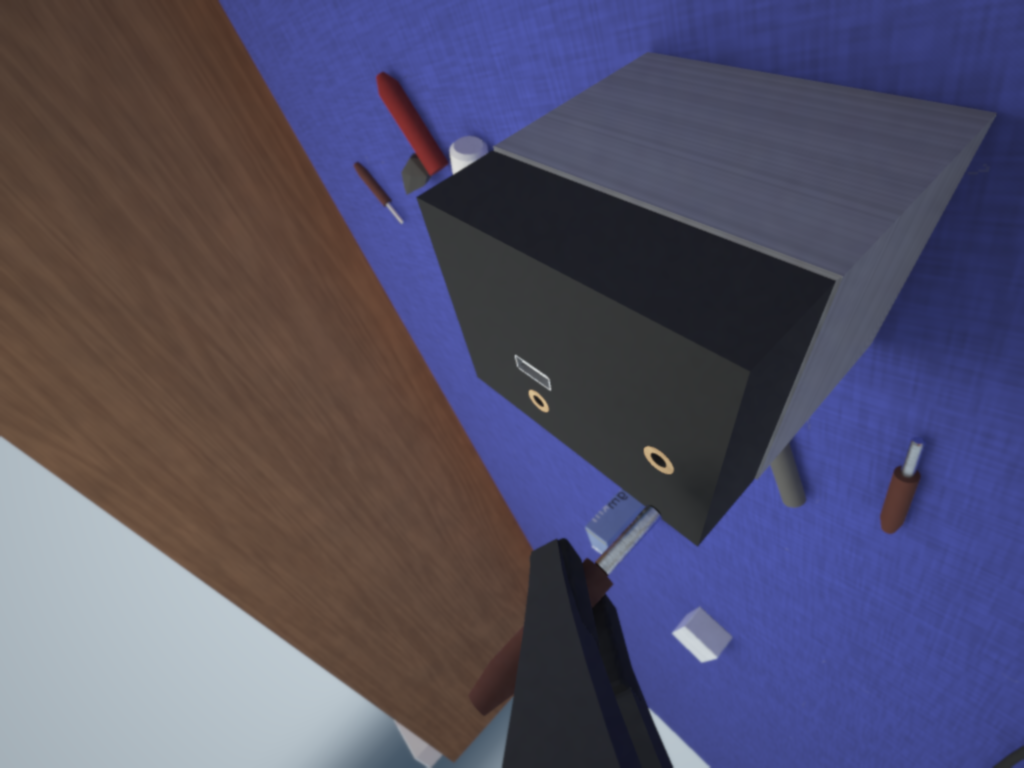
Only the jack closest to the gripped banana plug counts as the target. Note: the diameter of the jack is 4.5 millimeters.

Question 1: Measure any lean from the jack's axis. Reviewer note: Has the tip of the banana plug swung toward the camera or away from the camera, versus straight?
The tip has swung 7° toward the camera.

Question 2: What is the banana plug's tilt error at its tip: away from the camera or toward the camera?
The tip is off by 7° toward the camera.

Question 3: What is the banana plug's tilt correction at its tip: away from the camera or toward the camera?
The tip needs 7° away from the camera.

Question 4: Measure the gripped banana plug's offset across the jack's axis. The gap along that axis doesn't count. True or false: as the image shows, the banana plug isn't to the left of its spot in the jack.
True

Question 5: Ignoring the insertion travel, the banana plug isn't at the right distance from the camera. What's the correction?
Bring it closer to the camera.
